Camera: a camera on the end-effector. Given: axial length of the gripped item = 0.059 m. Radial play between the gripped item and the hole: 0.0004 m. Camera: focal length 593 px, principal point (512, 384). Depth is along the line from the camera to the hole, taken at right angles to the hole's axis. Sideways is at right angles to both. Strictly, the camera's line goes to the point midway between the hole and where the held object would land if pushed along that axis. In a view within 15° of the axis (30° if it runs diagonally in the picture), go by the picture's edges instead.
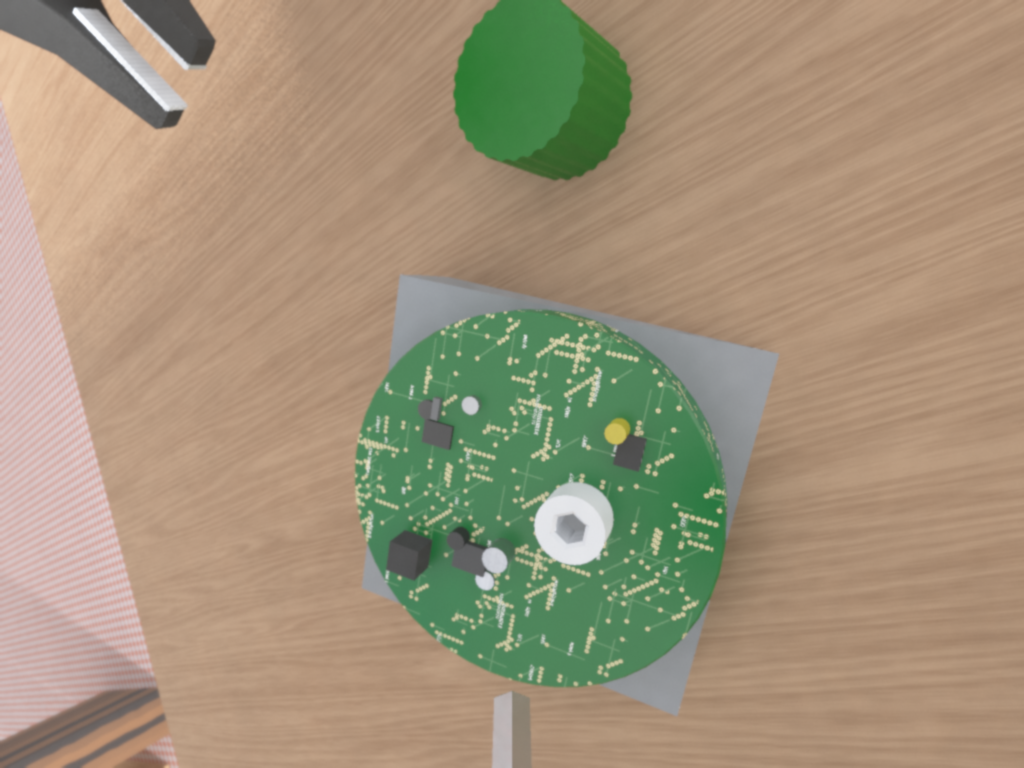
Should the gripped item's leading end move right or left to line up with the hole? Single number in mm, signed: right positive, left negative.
-8.5
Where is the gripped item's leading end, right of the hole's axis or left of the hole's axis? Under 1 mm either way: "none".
right
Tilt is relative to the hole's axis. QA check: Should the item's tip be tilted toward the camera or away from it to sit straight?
The tip should be tilted 7° away from the camera.
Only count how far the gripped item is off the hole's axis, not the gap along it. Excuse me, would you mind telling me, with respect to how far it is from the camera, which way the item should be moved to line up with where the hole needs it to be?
Nearer the camera
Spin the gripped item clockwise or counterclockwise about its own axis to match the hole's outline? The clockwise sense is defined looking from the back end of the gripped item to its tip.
clockwise
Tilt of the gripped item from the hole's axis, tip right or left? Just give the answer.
left
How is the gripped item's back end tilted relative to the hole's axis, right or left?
right
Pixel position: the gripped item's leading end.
(511, 702)
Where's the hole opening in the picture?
(569, 530)
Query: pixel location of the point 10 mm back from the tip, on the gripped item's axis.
(511, 752)
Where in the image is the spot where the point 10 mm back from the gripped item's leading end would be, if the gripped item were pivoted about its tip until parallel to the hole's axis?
(492, 738)
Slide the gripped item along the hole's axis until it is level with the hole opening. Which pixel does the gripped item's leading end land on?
(569, 594)
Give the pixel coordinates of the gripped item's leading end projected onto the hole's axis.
(510, 618)
